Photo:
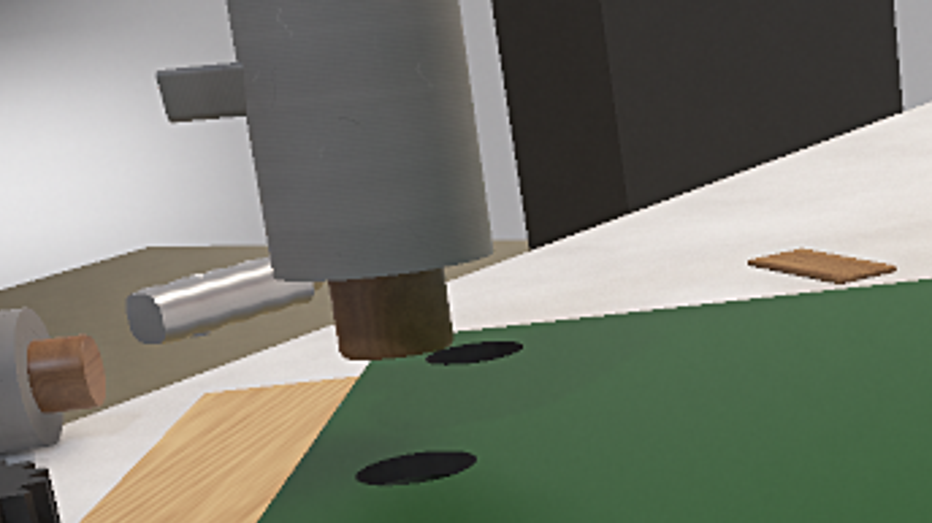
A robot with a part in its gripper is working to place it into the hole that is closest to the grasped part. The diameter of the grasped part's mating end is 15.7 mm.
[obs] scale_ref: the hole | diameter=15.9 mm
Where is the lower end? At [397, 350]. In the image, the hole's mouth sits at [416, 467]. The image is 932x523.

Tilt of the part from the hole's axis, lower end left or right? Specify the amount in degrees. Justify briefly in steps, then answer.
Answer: Lower end at [397, 350]
30 mm back along its center line: [363, 126]
If it were straight, that would be at [358, 128]
The difference has a component of 5.5 px right
At about 7.63 px/mm, that's 5.5 / 7.63 = 0.7 mm
Its top leans asin(0.7 / 30) = 1° that way, so its lower end points left
Final answer: left, 1°
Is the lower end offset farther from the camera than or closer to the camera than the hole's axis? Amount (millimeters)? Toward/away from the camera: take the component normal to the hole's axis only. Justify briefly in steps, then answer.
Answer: Lower end at [397, 350], hole at [416, 467]
Gap along the axis ≈ 11.6 mm
Pushed straight in, it lands at [412, 431]
Its miss has a component of 36.1 px farther from the camera
Scale that way ≈ 1.78 px/mm
Offset = 36.1 / 1.78 = 20.3 mm
Final answer: farther, 20.3 mm
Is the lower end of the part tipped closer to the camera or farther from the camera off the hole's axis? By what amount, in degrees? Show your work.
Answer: If it were straight, the part would be seen about 79° from end-on
It's seen about 82° from end-on
Its top leans 82 - 79 = 3° farther from the camera, so its lower end points closer to the camera
Final answer: closer, 3°
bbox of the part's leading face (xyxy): [343, 340, 452, 360]
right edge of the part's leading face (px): [451, 343]
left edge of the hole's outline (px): [355, 477]
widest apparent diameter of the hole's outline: 123 px
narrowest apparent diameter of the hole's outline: 30 px
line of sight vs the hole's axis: 76°
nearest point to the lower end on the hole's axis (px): [400, 381]
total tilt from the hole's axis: 4°
